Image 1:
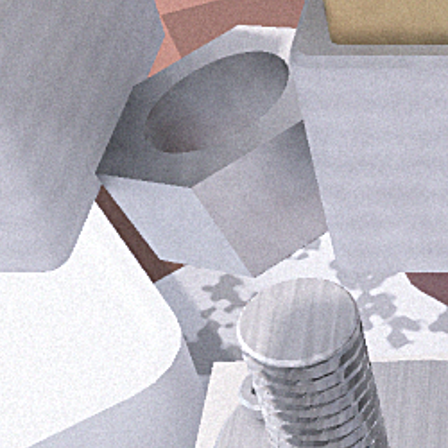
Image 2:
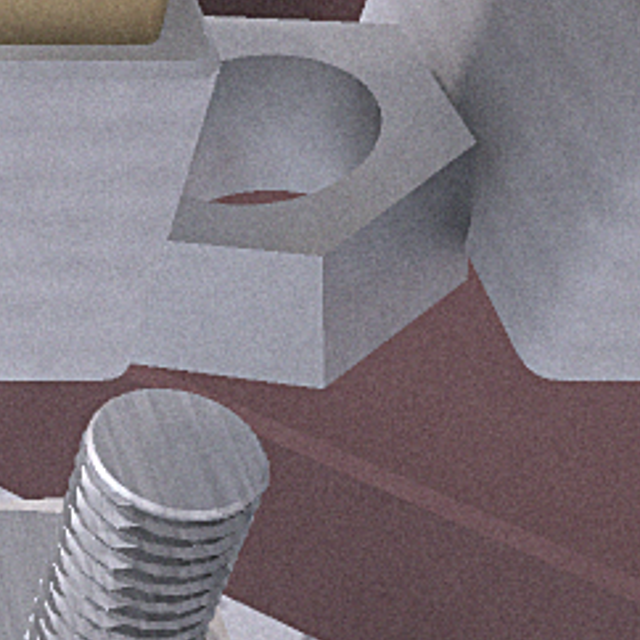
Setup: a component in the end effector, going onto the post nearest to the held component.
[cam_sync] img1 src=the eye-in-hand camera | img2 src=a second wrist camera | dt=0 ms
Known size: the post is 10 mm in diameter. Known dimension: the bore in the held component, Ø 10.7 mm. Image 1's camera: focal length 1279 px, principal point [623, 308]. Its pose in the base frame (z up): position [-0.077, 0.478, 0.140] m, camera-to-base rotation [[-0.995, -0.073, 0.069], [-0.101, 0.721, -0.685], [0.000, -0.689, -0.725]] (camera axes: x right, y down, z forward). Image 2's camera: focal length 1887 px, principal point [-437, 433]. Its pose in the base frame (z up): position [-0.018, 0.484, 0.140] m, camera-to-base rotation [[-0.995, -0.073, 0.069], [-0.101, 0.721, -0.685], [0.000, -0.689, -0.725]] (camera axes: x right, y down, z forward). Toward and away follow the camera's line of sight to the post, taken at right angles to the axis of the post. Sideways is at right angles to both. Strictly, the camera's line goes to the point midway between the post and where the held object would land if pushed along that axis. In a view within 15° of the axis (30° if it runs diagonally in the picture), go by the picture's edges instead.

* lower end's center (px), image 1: [275, 192]
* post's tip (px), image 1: [297, 317]
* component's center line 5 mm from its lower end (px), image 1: [241, 139]
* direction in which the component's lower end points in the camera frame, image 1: [0.28, 0.67, 0.69]
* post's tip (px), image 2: [177, 447]
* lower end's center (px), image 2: [260, 262]
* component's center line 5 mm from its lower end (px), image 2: [257, 185]
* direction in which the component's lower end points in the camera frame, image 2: [0.28, 0.67, 0.69]
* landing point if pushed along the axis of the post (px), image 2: [194, 448]
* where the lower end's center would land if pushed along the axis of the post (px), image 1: [308, 318]
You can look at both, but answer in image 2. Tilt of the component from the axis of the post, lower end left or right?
right
